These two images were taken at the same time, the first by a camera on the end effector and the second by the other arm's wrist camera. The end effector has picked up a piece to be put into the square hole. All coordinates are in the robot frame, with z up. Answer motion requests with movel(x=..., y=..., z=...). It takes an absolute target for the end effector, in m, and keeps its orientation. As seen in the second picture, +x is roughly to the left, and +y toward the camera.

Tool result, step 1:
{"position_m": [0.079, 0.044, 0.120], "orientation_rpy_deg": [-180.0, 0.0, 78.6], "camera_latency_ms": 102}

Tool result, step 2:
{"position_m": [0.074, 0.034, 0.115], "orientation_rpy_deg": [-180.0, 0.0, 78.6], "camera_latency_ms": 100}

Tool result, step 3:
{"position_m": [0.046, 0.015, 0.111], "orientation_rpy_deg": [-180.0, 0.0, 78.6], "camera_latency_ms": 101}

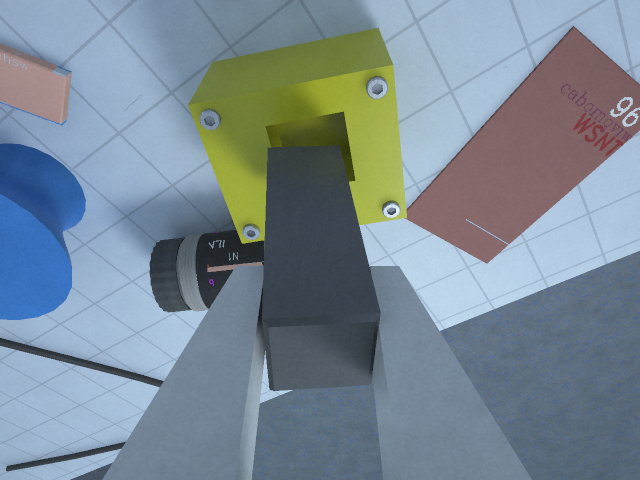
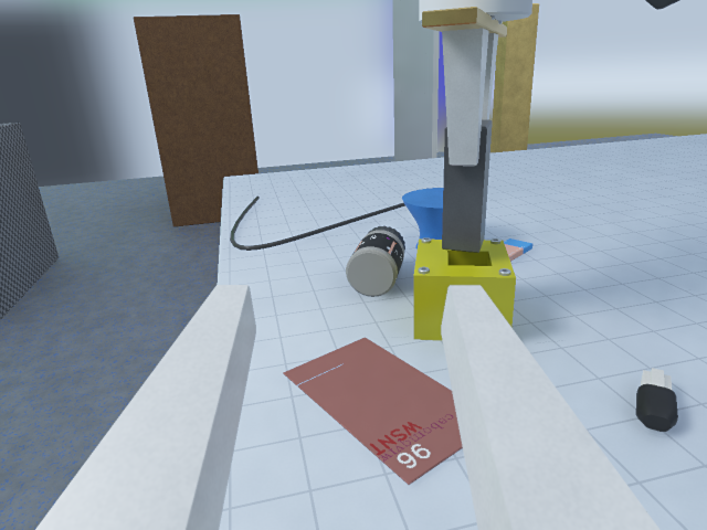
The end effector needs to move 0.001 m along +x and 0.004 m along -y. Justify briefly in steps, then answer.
Now at [0.046, 0.015, 0.111]
Move by [0.001, -0.004, 0.000]
x: 0.046 + 0.001 = 0.047
y: 0.015 - 0.004 = 0.011
z: 0.111 + 0.000 = 0.111
So: movel(x=0.047, y=0.011, z=0.111)
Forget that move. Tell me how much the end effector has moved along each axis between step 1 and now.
[-0.033, -0.029, -0.009]
